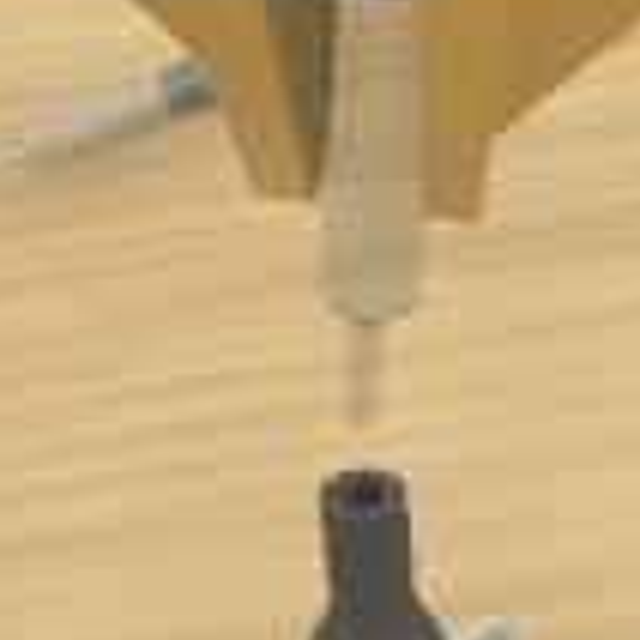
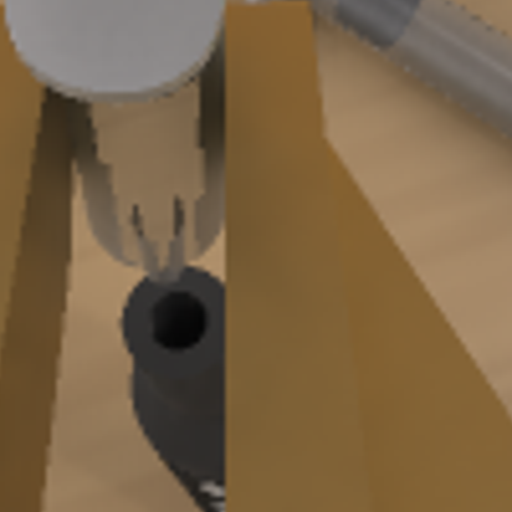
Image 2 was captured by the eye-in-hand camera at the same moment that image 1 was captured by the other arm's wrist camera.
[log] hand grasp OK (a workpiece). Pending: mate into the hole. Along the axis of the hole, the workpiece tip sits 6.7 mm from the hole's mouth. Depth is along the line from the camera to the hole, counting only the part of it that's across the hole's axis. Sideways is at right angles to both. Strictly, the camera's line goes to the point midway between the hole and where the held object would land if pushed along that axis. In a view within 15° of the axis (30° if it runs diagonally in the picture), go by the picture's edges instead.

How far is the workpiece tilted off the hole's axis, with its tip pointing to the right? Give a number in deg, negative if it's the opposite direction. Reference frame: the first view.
-7
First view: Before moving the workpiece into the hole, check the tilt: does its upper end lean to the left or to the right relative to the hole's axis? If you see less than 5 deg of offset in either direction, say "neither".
right
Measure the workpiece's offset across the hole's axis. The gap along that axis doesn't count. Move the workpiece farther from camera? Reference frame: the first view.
No
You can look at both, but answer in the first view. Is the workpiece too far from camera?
Yes
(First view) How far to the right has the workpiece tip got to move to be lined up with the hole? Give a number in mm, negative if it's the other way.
0
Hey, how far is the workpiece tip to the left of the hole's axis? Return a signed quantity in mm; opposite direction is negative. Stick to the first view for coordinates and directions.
0
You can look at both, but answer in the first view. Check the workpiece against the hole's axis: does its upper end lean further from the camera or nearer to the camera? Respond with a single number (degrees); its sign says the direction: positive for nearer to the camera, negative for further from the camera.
1
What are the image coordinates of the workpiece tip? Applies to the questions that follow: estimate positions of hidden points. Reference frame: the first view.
x=359, y=420
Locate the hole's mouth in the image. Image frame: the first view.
x=362, y=494
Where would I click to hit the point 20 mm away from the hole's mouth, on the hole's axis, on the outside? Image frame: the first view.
x=345, y=309
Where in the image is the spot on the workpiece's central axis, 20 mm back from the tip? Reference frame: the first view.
x=372, y=230
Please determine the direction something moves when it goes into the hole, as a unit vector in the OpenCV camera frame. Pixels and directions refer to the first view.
[0.04, 0.73, 0.69]
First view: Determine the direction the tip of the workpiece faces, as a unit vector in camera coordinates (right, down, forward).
[-0.10, 0.71, 0.69]
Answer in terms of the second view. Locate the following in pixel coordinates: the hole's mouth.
x=178, y=320
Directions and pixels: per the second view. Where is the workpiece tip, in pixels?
x=163, y=264
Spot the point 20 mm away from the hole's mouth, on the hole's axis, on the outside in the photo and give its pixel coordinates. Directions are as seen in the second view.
x=129, y=238
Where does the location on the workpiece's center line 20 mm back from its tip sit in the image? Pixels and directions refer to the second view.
x=153, y=172
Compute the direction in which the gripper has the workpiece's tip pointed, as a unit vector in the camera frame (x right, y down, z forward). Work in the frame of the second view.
[0.02, 0.41, 0.91]
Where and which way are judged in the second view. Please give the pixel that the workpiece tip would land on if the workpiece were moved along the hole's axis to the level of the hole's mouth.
x=178, y=291
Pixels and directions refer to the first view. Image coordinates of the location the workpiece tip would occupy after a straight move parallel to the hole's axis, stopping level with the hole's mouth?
x=365, y=480
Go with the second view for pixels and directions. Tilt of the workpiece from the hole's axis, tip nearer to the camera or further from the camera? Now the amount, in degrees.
4 deg further
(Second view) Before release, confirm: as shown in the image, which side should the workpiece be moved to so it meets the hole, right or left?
Left
